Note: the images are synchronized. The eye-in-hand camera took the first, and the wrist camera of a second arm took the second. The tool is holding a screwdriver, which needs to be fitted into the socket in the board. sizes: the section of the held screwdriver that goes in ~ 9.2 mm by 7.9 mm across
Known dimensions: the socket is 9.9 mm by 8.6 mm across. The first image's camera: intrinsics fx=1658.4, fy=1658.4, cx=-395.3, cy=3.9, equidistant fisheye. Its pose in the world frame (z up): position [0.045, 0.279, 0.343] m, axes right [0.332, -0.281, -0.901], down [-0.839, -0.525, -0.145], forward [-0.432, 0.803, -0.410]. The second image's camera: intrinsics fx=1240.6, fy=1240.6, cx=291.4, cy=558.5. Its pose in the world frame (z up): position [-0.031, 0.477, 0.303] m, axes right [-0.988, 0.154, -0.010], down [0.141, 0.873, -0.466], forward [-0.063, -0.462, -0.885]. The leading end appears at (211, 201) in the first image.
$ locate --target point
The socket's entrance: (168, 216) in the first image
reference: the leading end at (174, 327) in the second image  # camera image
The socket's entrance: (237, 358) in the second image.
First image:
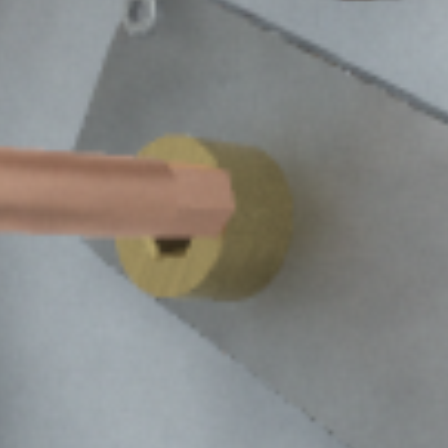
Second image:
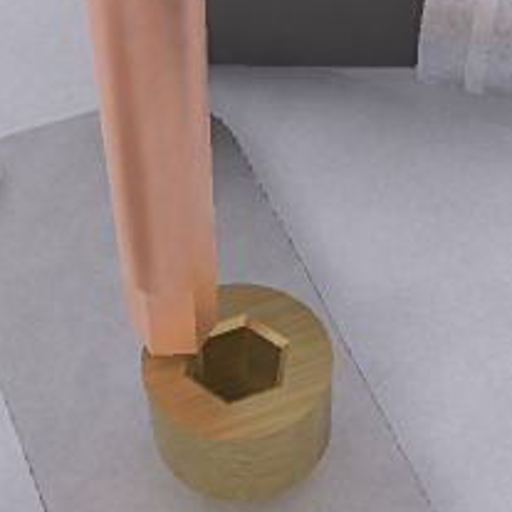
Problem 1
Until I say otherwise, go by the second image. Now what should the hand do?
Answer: Tilt the screwdriver's tail end 2.1° left, pivoting on its leading end. Turn it 18.2° counterclockwise, as seen from its tail end. Shift the screwdriver 6 mm right and 5 mm towards the camera. Then slide it straight in.

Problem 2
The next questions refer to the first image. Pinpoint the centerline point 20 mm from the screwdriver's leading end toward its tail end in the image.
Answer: (85, 194)

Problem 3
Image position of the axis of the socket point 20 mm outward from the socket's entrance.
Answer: (44, 203)

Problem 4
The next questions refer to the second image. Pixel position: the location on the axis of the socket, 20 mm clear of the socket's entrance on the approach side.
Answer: (226, 220)

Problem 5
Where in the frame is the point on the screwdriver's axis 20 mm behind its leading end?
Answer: (161, 182)

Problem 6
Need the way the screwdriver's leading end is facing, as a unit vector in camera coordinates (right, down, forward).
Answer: [-0.03, 0.48, 0.87]

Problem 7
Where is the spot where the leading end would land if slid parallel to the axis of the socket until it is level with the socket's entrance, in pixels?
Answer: (174, 329)

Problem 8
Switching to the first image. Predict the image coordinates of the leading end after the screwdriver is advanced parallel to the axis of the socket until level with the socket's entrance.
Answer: (213, 201)
